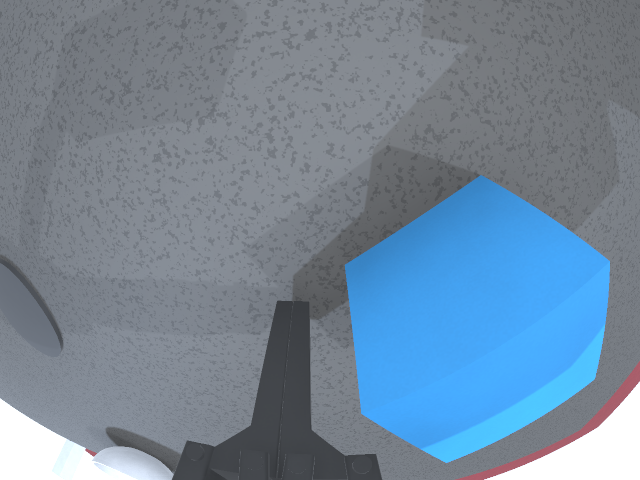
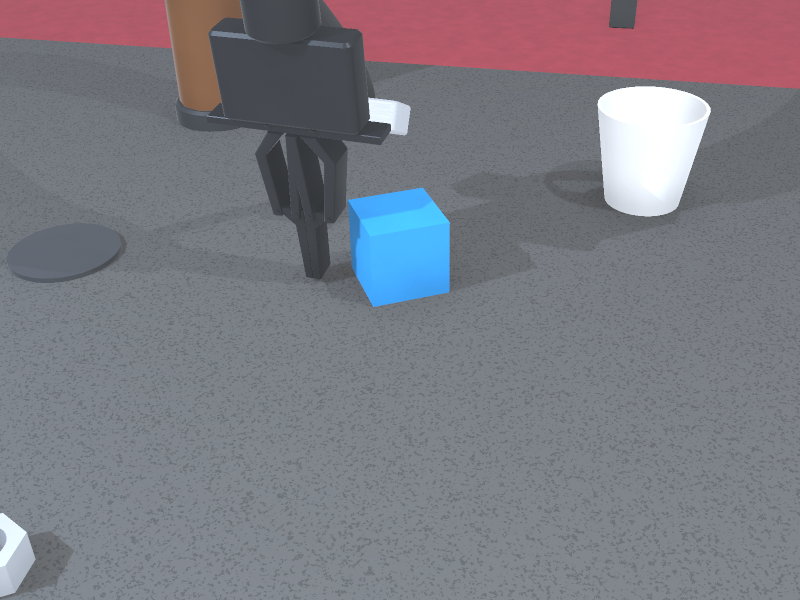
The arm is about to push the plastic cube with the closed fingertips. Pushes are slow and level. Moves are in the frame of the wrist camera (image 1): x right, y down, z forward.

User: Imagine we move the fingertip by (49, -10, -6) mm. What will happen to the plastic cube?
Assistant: It slides along with almost no turn.
